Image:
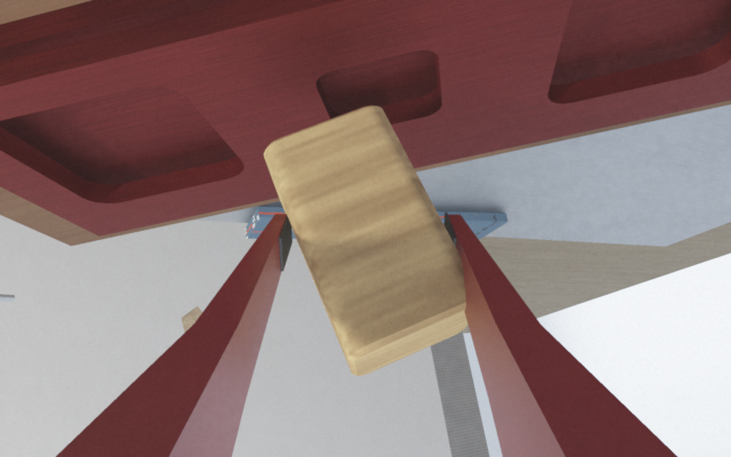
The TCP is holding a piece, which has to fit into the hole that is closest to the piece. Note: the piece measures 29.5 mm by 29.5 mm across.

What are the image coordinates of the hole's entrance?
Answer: (382, 96)
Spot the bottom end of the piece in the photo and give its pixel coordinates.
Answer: (326, 153)
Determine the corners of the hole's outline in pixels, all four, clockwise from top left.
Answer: (311, 75), (437, 45), (442, 113), (338, 136)
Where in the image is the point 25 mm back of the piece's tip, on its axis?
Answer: (366, 239)
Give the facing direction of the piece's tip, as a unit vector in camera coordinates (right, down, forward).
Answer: [-0.40, -0.84, 0.36]
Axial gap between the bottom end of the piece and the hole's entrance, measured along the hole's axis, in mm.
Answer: 16.6 mm
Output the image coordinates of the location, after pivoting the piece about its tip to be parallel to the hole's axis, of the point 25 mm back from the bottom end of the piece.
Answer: (340, 248)
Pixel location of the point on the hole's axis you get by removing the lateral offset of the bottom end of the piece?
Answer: (393, 151)
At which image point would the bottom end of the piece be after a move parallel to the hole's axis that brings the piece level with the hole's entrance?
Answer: (318, 96)
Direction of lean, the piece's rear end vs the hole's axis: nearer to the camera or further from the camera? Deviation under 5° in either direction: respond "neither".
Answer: neither
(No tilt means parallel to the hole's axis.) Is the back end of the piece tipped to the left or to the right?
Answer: right
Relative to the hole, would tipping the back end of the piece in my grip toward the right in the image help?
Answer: No
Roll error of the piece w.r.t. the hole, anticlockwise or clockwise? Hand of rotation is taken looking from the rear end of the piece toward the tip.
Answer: Clockwise
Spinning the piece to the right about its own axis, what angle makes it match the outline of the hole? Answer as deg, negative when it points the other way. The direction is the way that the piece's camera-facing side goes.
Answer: -9
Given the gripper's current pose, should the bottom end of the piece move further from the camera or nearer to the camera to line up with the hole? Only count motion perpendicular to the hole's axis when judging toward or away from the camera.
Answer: Further
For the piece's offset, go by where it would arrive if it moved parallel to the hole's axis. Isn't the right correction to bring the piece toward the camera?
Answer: No
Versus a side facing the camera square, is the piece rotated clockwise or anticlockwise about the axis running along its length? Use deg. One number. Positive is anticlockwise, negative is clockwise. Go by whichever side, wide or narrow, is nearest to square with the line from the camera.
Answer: -8
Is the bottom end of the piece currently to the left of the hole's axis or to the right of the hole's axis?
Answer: Left
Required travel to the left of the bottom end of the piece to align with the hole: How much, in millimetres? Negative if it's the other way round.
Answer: -16.6
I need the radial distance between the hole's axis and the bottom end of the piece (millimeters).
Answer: 17.3 mm
